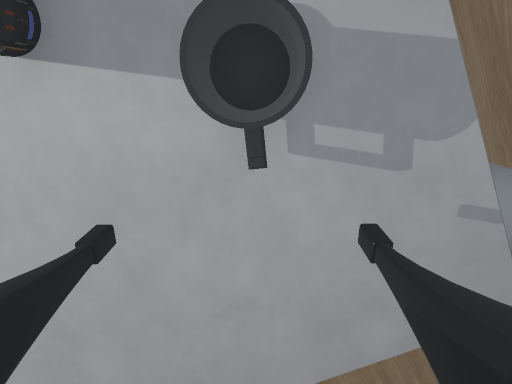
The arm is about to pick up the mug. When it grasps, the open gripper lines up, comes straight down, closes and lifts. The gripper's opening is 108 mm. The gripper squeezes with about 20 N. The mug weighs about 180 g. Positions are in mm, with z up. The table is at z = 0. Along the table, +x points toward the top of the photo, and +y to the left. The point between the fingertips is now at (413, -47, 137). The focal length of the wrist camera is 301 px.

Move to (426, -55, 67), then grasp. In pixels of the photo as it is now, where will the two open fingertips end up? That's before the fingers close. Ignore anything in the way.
(172, 166) and (338, 165)

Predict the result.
It's held firmly, and lifts cleanly.

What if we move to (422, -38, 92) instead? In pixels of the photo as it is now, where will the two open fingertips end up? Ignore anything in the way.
(132, 184) and (319, 183)

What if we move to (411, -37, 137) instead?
(93, 238) and (334, 237)

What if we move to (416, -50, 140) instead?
(118, 230) and (367, 229)
